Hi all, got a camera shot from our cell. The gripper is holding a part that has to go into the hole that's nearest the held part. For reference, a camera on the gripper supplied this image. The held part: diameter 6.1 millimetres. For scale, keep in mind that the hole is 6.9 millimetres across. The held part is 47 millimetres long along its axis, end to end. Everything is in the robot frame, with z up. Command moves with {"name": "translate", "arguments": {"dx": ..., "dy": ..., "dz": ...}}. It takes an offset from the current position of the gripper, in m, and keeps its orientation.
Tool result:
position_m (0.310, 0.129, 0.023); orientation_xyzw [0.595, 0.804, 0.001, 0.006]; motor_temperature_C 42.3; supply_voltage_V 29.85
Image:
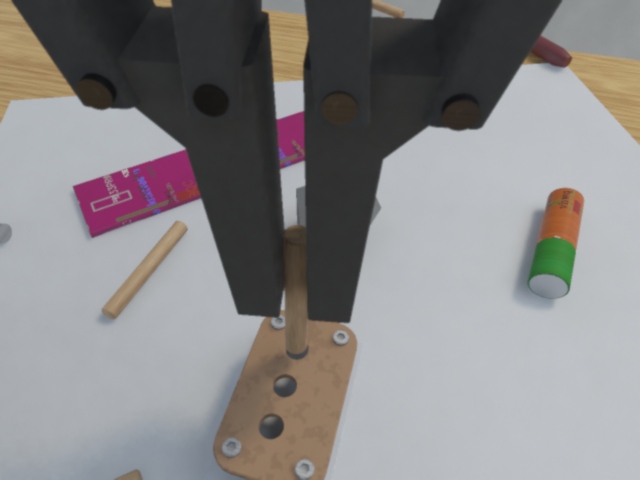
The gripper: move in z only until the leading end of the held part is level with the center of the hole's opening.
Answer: {"name": "translate", "arguments": {"dx": 0.000, "dy": 0.000, "dz": -0.007}}
